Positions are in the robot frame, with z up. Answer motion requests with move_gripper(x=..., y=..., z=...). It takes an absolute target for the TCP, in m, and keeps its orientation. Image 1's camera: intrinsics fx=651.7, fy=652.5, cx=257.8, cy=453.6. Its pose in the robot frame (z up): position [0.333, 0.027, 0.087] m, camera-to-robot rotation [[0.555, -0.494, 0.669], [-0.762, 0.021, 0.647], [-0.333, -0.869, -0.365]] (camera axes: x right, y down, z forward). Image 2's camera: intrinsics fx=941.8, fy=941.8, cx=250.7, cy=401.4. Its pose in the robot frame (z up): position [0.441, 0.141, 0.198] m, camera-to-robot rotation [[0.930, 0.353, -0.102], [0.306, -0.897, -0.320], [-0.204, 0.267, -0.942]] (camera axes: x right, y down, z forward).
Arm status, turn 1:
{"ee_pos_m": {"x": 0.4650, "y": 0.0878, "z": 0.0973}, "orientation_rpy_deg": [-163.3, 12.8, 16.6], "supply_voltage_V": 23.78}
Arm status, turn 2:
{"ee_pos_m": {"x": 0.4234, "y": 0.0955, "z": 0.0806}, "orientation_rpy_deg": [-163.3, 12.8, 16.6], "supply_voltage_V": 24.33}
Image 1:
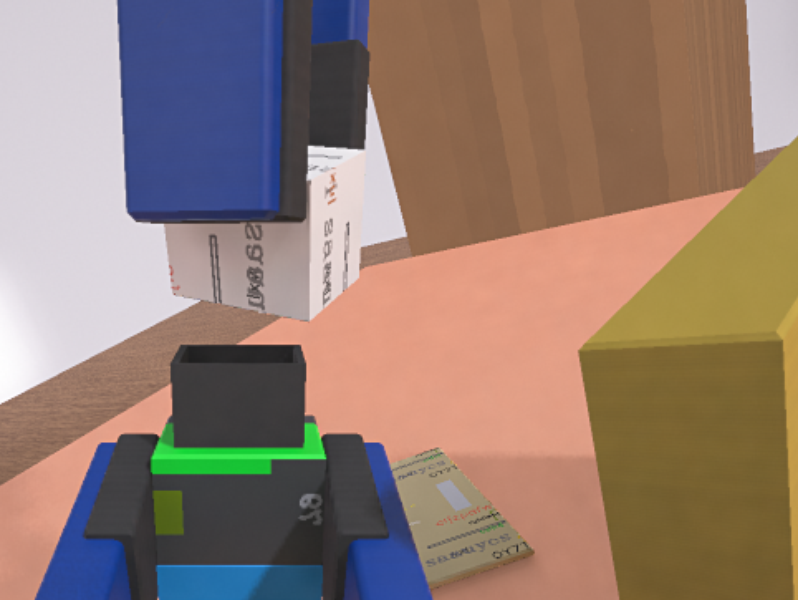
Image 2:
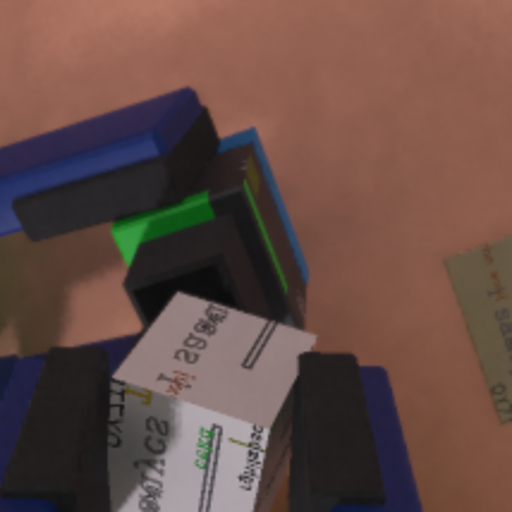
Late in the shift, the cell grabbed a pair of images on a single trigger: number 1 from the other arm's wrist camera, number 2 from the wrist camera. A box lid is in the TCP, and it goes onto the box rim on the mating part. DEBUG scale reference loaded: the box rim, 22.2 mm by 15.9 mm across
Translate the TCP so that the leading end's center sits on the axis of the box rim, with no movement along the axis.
move_gripper(x=0.4170, y=0.0964, z=0.0823)
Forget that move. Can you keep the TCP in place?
move_gripper(x=0.4234, y=0.0955, z=0.0806)
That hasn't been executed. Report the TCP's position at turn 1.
{"x": 0.4650, "y": 0.0878, "z": 0.0973}
